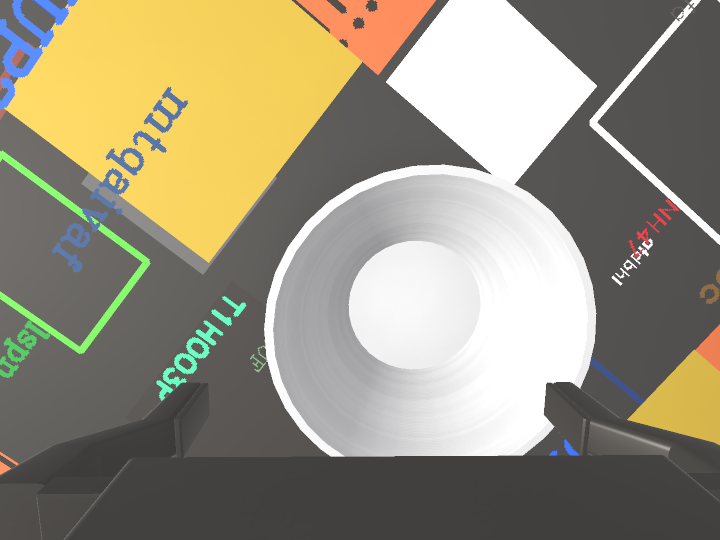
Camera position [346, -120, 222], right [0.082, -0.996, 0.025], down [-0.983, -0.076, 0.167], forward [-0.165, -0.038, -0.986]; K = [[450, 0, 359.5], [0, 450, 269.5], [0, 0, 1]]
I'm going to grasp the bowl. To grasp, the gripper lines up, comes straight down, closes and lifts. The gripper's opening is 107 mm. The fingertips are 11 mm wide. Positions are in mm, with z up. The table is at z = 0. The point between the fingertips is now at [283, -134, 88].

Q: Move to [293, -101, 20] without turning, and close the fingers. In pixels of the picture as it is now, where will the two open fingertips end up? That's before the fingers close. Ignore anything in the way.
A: [182, 307] and [415, 308]

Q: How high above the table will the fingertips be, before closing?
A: 20 mm

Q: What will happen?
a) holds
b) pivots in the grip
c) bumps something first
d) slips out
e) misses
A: b

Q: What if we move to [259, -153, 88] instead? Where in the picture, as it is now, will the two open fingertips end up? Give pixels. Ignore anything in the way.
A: [266, 469] and [589, 467]

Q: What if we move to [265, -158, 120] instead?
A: [263, 529] and [676, 525]
